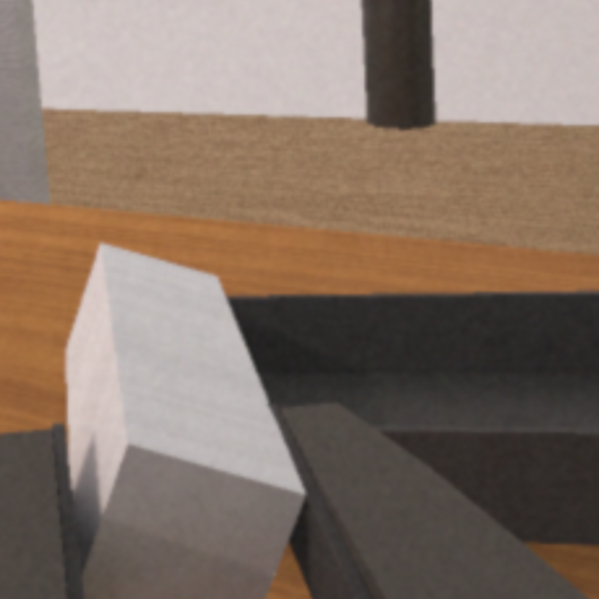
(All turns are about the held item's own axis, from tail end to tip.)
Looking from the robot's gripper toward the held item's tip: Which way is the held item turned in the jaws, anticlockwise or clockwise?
clockwise
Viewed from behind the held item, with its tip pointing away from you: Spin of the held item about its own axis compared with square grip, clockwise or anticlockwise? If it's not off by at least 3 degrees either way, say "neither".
clockwise
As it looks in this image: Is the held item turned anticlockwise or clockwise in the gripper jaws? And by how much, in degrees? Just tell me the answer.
clockwise, 21 degrees
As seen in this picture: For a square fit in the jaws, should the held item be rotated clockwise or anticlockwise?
anticlockwise
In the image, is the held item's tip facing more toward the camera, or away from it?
away
